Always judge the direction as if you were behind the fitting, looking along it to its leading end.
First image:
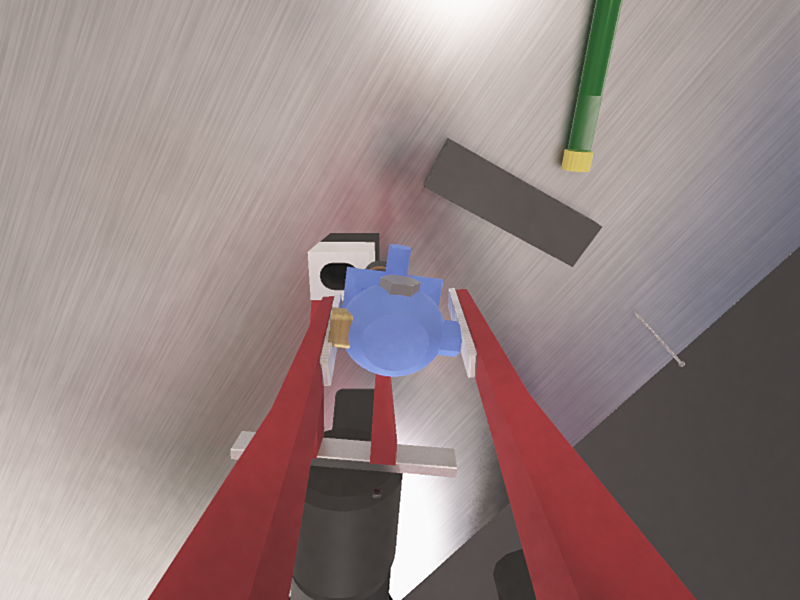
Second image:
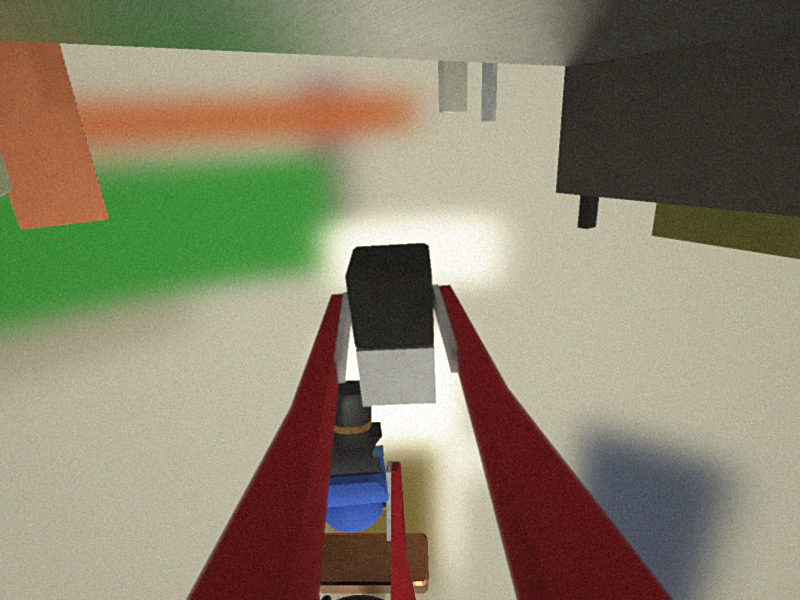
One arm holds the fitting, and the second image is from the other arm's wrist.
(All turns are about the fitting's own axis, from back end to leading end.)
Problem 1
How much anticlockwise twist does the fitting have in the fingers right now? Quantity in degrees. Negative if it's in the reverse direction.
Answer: -11
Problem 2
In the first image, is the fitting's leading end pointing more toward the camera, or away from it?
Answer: away
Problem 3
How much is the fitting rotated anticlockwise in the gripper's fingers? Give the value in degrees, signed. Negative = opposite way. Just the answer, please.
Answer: -11
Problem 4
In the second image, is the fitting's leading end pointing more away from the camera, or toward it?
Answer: toward
